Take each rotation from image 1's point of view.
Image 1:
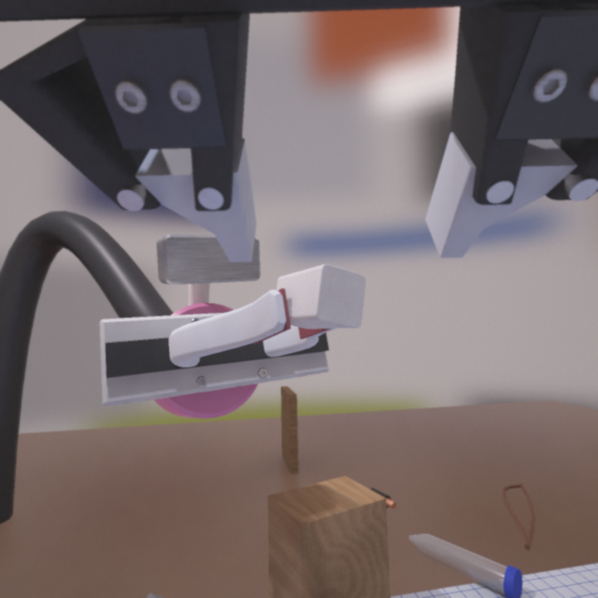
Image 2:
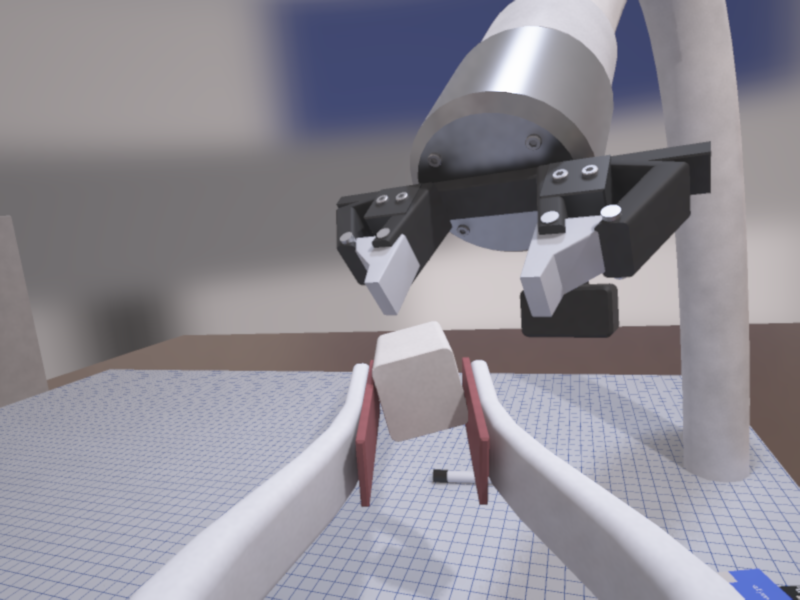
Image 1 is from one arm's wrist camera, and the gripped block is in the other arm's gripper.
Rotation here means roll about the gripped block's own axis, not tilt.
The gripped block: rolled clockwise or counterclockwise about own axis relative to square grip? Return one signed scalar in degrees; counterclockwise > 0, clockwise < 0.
-13.3
